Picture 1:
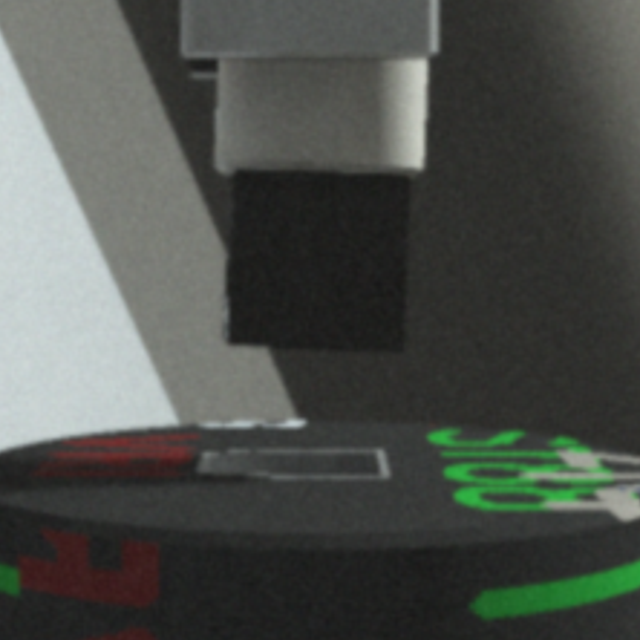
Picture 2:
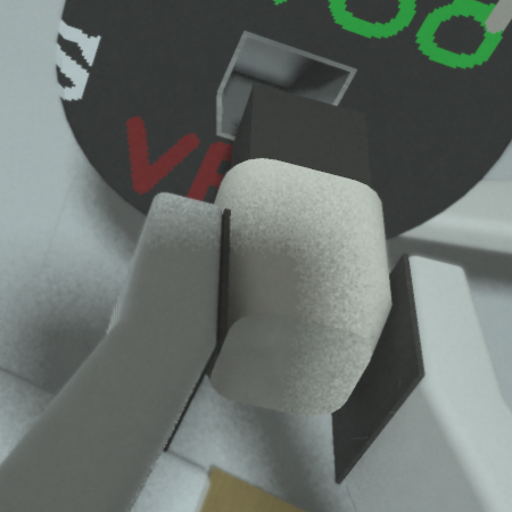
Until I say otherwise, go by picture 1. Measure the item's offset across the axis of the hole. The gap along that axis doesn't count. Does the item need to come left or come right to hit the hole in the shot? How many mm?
Left, 1 mm

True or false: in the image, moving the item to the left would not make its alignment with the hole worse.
True

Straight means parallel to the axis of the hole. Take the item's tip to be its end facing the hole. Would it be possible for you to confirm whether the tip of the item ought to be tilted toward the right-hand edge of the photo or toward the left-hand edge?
It ought to be tilted toward the right-hand edge.

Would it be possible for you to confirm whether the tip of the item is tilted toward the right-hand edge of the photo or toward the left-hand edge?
It is tilted toward the left-hand edge.

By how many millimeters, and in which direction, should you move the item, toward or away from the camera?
1 mm away from the camera

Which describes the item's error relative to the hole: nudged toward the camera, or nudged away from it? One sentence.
It's nudged toward the camera.

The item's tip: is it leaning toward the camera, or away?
toward
